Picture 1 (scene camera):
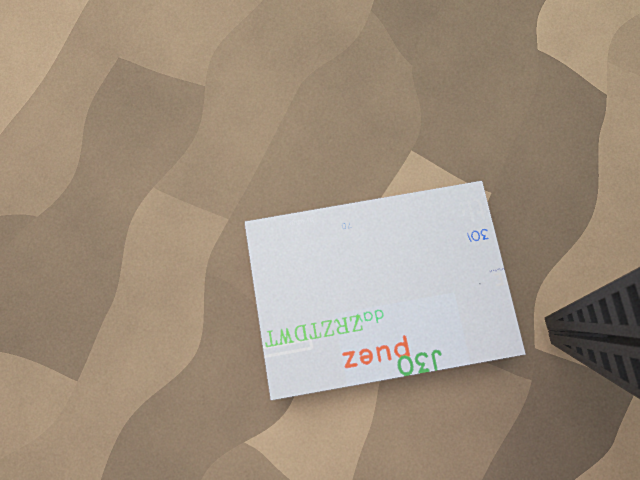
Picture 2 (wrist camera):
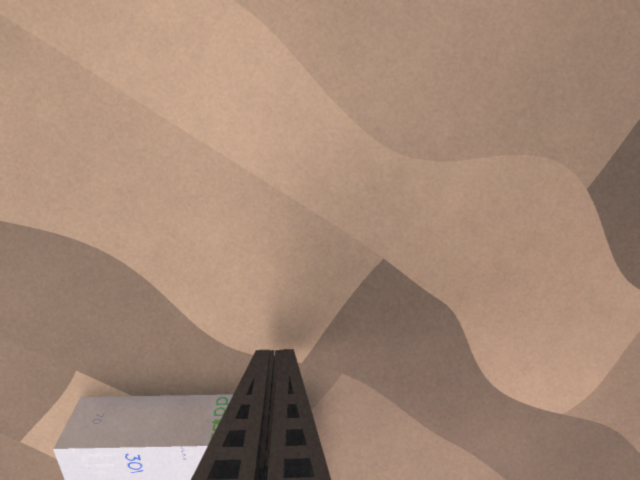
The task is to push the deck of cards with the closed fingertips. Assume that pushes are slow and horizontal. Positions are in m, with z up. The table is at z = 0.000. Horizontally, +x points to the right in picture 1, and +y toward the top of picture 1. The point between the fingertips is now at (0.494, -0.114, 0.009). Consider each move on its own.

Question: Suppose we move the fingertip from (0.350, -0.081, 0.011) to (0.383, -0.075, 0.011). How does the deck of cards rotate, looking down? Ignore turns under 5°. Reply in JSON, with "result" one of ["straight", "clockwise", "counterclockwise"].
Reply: {"result": "clockwise"}

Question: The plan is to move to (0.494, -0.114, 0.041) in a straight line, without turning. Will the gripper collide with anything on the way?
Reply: No

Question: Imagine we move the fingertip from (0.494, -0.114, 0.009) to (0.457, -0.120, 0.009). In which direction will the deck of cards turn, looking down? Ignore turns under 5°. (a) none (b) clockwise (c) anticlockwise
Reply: b

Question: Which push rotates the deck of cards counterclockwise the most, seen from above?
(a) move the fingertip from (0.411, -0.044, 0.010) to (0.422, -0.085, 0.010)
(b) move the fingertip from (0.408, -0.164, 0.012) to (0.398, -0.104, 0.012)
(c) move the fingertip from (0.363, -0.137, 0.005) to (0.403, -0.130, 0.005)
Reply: (c)

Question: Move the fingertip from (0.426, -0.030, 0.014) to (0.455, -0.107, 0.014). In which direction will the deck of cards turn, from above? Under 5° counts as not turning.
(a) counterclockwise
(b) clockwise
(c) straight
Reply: b

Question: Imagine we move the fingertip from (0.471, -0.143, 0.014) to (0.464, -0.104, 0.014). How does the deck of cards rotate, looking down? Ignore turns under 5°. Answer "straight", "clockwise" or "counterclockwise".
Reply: counterclockwise
